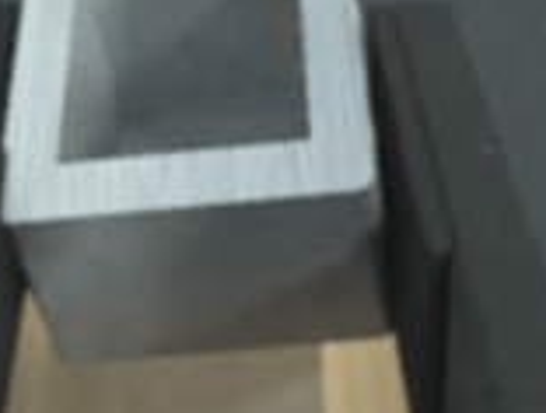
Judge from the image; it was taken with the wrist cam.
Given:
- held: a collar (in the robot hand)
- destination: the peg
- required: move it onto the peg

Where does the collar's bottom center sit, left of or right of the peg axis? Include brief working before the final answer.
Bottom at [222, 193], peg at [211, 206]
Gap along the axis ≈ 1.6 mm
Pushed straight on, it lands at [223, 202]
Its miss has a component of 12.8 px right
Scale that way ≈ 10.69 px/mm
Offset = 12.8 / 10.69 = 1.2 mm
So: right

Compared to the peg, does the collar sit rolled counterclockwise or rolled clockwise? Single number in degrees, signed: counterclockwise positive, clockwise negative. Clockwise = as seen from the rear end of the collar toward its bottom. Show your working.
Across its bottom, its midline runs from [69, 207] to [379, 178]
Matched to the peg, that would run from [69, 207] to [379, 178]
So it's rolled about 0°
So: 0

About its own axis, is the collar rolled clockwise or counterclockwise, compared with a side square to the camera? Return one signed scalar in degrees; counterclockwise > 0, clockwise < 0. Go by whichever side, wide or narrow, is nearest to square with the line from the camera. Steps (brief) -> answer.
Across its bottom, its midline runs from [69, 207] to [379, 178]
Square to the camera, that would run from [70, 239] to [371, 147]
So it's rolled about 13° clockwise
So: -13

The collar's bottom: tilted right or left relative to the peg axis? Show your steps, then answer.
Bottom at [222, 193]
20 mm back along its center line: [187, 55]
If it were straight, that would be at [207, 57]
The difference has a component of 20.1 px left
At about 11.81 px/mm, that's 20.1 / 11.81 = 1.7 mm
Its rear end leans asin(1.7 / 20) = 5° that way, so its bottom points right
So: right

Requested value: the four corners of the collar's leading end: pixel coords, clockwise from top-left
[81, 75], [363, 46], [398, 339], [55, 368]

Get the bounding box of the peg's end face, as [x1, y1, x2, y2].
[104, 112, 320, 312]

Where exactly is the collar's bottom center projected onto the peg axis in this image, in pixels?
[210, 196]
